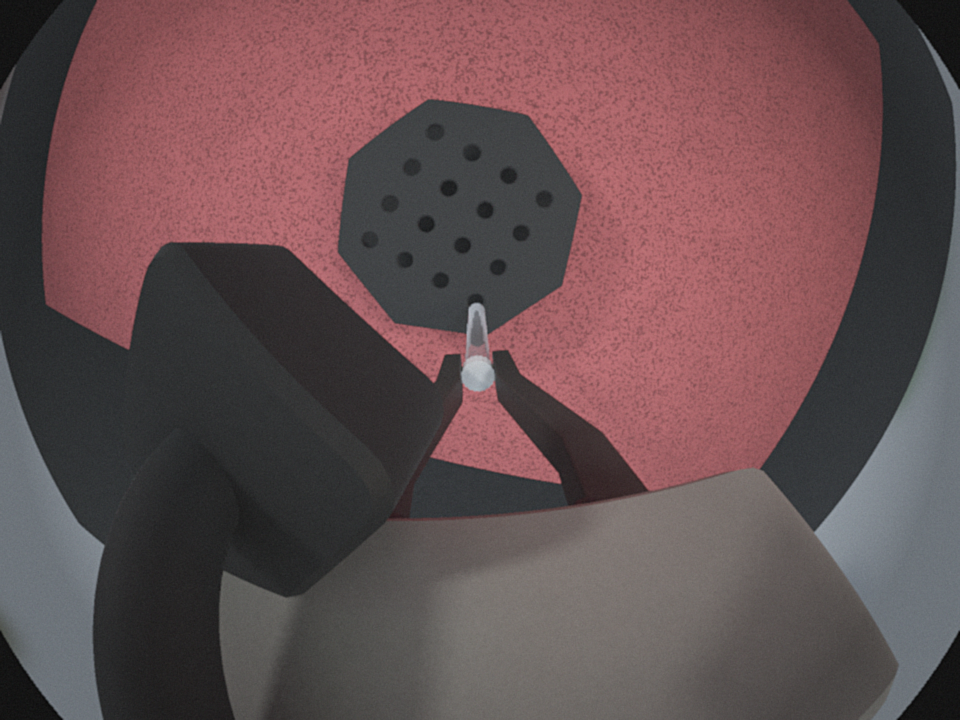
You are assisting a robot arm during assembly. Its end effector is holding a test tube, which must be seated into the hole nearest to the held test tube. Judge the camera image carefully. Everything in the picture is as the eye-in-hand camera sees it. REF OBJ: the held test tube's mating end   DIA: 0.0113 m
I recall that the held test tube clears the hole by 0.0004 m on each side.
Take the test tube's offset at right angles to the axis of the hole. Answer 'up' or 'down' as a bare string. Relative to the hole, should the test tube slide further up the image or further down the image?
up
